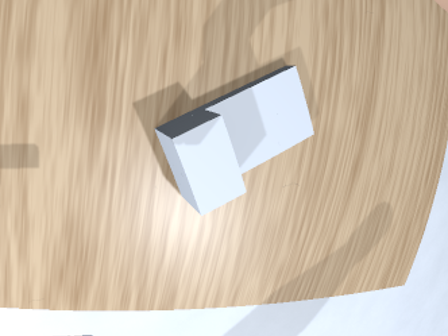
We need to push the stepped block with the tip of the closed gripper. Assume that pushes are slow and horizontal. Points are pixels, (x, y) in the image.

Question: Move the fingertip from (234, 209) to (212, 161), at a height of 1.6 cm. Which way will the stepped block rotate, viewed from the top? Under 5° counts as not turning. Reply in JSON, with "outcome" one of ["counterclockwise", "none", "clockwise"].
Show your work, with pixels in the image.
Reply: In the image, it goes mostly up.
The center of mass is at (227, 142).
The push's line passes left of the center of mass.
Pushing up, left of the center of mass, turns it clockwise.
Answer: {"outcome": "clockwise"}
